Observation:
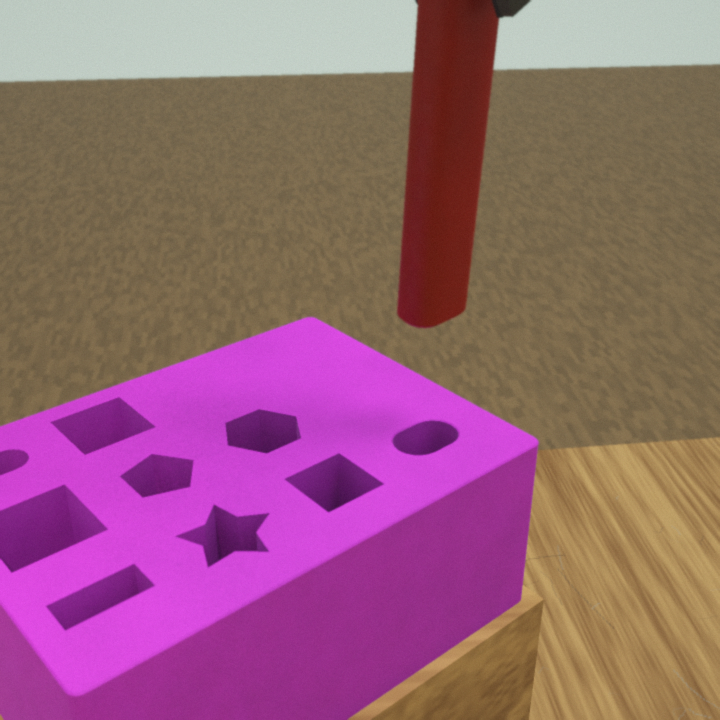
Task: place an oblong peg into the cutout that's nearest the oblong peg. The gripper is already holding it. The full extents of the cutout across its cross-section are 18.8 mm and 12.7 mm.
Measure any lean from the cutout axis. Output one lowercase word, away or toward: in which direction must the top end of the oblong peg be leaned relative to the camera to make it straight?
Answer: away
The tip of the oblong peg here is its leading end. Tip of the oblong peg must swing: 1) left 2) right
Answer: 2
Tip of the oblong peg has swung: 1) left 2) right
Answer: 1
